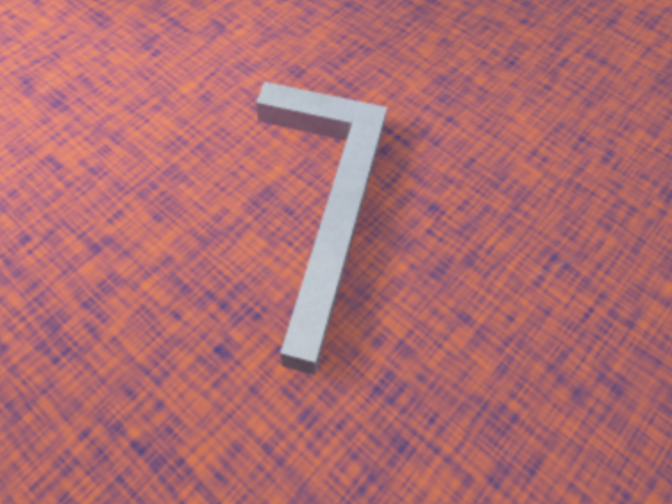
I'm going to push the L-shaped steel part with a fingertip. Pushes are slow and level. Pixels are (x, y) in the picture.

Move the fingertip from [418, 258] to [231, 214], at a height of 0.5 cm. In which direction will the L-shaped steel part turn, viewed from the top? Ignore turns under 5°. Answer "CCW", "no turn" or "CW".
CW
